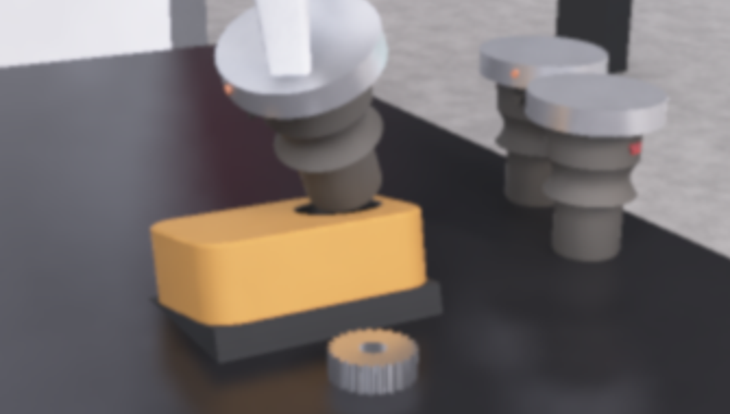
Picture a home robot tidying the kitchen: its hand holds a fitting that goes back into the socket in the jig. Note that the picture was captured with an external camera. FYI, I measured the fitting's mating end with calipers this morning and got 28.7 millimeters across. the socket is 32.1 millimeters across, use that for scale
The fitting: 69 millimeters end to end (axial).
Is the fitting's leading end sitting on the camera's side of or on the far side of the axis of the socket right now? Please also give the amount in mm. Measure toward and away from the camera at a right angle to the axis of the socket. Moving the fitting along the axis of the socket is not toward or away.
Can't tell exactly from this view: probably between 5.0 mm to the camera's side and 15.0 mm to the far side. I'd look again from closer, or from another side.

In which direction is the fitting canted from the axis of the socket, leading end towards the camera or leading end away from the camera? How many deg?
32 deg away

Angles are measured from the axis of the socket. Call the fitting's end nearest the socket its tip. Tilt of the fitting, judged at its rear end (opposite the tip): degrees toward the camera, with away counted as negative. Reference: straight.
32°

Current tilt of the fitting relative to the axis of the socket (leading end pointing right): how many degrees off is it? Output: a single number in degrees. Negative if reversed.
9

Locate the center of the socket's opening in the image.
x=338, y=206

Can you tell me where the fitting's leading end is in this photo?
x=344, y=186

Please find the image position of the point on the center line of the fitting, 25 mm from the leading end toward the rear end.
x=329, y=136

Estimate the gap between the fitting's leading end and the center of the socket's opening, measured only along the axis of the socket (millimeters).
7.6

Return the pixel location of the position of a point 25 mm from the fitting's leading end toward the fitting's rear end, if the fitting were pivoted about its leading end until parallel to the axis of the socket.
x=339, y=120

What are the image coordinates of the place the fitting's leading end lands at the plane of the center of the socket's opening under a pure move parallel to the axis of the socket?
x=346, y=206
